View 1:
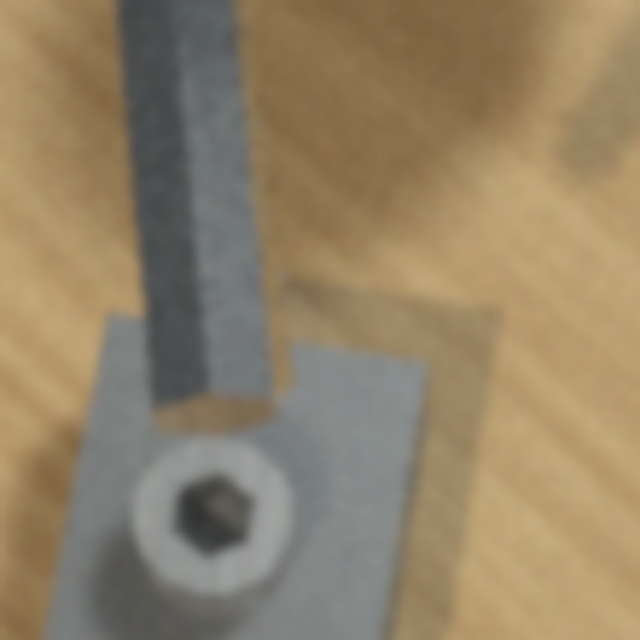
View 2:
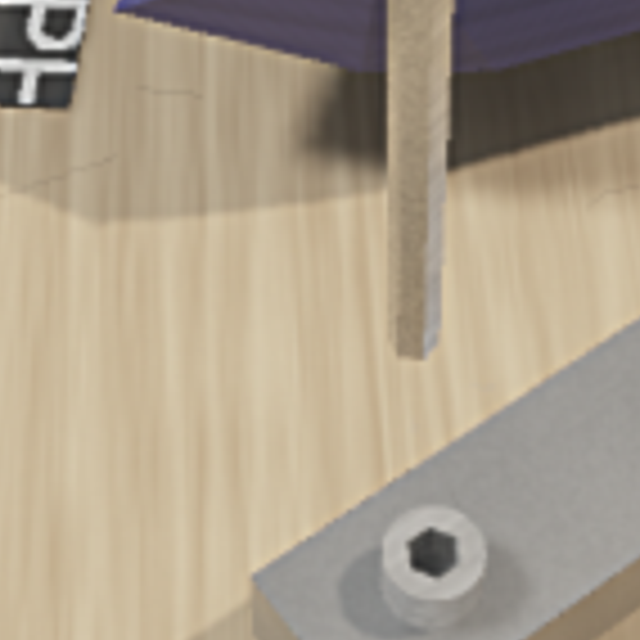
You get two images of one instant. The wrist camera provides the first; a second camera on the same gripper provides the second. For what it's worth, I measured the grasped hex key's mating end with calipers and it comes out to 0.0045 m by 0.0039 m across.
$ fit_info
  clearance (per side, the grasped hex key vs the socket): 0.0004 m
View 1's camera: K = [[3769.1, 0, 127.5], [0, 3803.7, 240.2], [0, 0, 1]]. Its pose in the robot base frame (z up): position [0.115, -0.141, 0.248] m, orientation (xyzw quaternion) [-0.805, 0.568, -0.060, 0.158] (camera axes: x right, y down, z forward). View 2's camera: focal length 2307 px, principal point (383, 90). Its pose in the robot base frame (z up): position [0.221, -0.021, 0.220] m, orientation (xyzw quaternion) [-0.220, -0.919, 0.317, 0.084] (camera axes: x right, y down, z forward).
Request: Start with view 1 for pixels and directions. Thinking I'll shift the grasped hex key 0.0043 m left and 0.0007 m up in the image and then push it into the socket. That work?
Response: Not yet. Twist the grasped hex key 15.7° clockwise, as seen from its top. Then make that move, and guide it straight in.
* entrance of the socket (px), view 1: (212, 514)
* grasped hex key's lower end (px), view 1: (256, 372)
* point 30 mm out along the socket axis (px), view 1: (179, 374)
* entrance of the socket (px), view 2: (433, 552)
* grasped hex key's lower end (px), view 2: (413, 341)
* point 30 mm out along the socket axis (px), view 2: (445, 389)
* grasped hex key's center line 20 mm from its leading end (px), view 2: (415, 208)
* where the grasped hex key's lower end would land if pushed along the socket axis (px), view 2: (405, 519)
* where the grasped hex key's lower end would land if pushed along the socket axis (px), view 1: (282, 524)
